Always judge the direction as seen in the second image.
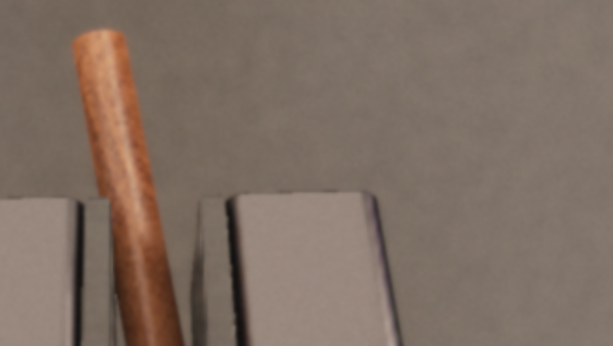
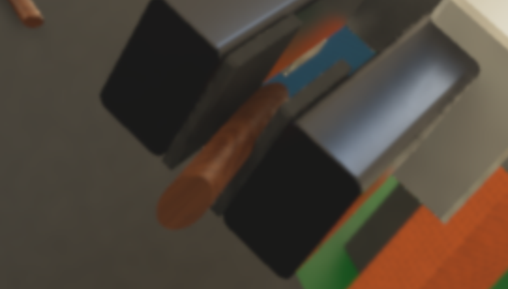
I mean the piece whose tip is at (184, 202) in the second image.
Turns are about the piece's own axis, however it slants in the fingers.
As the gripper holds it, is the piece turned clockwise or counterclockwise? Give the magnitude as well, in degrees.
Clockwise, 7 deg
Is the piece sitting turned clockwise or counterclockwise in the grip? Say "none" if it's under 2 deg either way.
Clockwise
